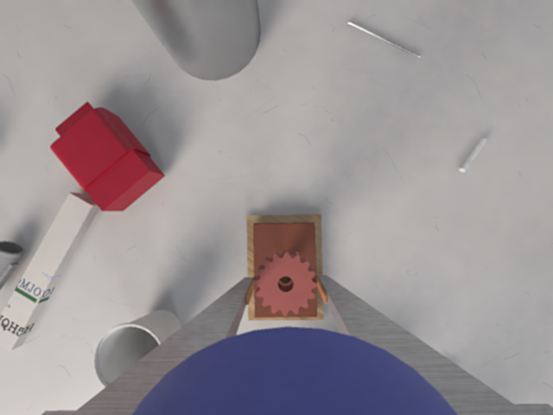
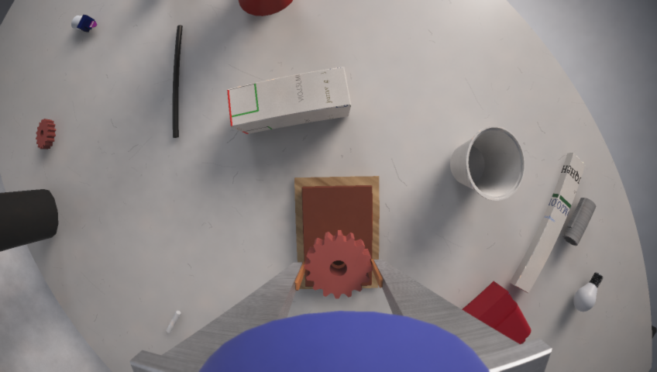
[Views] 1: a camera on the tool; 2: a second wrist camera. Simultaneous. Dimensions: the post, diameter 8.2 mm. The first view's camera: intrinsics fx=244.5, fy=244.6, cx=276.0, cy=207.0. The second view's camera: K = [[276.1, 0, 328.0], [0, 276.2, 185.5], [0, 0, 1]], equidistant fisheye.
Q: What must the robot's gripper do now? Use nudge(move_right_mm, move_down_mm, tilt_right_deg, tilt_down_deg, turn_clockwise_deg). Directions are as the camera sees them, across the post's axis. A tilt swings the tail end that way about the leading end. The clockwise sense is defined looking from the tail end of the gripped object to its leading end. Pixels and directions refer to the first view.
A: nudge(-0.1, 0.2, 0, 0, 0)
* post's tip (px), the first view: [285, 277]
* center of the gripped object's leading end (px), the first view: [285, 278]
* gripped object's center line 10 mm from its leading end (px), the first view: [285, 283]
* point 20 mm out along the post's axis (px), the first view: [285, 286]
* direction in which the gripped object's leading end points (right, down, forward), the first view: [0.02, 0.02, 1.00]
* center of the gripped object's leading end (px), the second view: [338, 261]
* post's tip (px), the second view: [338, 258]
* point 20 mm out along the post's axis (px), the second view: [338, 270]
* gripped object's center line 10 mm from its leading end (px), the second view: [338, 266]
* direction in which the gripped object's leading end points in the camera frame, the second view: [0.03, -0.05, 1.00]
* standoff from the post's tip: 3 mm
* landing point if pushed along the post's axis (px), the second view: [338, 259]
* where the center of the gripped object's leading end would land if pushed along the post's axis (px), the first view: [285, 276]
